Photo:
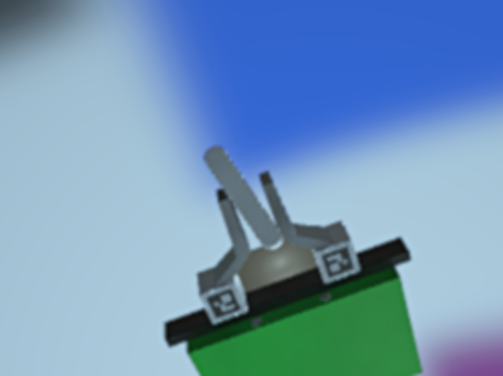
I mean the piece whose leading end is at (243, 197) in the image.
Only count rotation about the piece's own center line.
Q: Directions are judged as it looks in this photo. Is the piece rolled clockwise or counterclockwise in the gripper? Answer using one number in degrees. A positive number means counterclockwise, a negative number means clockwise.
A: 15

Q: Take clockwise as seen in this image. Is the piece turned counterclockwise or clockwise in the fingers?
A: Counterclockwise

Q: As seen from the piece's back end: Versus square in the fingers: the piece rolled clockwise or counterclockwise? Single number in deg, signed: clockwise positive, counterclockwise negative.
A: 15

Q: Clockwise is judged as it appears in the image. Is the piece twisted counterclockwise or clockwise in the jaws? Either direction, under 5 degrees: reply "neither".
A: Counterclockwise
